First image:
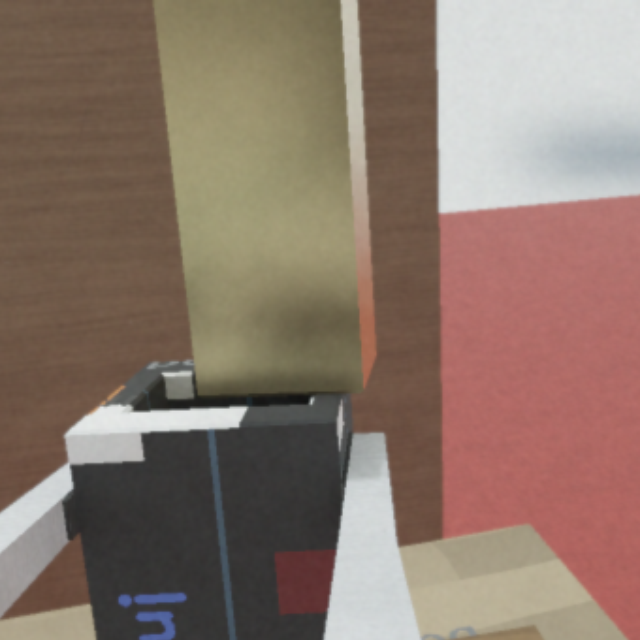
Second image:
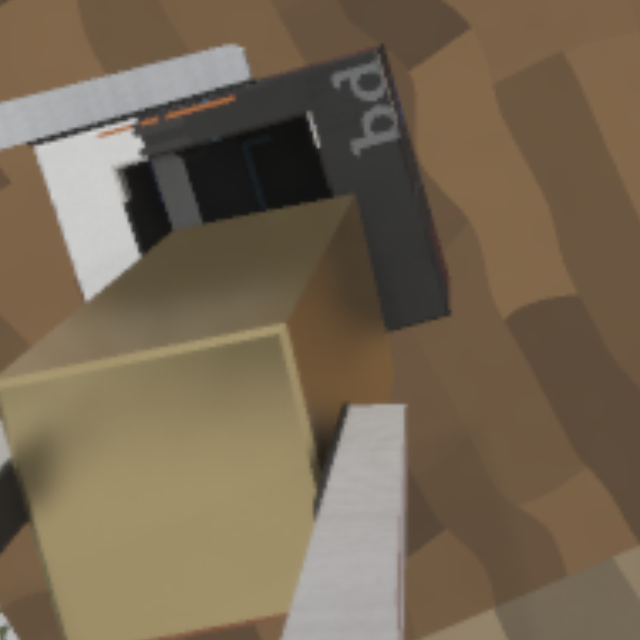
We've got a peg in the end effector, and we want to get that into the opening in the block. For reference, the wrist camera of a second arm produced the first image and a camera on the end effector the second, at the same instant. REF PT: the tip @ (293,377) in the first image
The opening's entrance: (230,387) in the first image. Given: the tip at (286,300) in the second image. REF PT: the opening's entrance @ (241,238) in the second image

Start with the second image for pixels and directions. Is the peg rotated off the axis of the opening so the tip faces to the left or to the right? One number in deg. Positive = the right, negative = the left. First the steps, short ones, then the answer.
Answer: Tip at (286,300)
50 mm back along its center line: (244,372)
If it were straight, that would be at (251,371)
The difference has a component of 6.7 px to the left
At about 8.24 px/mm, that's 6.7 / 8.24 = 0.8 mm
Its tail end leans asin(0.8 / 50) = 1° that way, so its tip points to the right
Answer: 1
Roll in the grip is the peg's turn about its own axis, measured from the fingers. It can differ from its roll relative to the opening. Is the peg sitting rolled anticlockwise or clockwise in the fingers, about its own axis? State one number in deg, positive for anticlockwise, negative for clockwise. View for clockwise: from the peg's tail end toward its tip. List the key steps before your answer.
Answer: Across its tip, its midline runs from (201,317) to (371,283)
Square in the fingers, that would run from (199,303) to (372,297)
So it's rolled about 9° anticlockwise
Answer: 9
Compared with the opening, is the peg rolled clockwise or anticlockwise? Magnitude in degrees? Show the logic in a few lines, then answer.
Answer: Across its tip, its midline runs from (201,317) to (371,283)
Matched to the opening, that would run from (203,323) to (369,277)
So it's rolled about 4° clockwise
Answer: clockwise, 4°
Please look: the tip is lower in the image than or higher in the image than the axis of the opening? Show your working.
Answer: Tip at (286,300), opening at (241,238)
Gap along the axis ≈ 0.4 mm
Pushed straight in, it lands at (286,300)
Its miss has a component of 62.2 px toward the bottom of the picture
Scale that way ≈ 6.64 px/mm
Offset = 62.2 / 6.64 = 9.4 mm
Answer: lower
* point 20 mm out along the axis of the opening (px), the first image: (219,271)
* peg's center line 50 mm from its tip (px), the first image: (269,76)
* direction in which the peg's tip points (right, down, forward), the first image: [0.04, 0.95, 0.30]
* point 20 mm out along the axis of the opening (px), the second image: (224,258)
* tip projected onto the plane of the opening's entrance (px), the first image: (294,379)
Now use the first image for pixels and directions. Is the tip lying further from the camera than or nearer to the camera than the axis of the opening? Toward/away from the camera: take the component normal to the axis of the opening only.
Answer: further
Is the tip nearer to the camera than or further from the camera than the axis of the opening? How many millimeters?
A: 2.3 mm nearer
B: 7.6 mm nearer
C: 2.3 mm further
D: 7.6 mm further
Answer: C
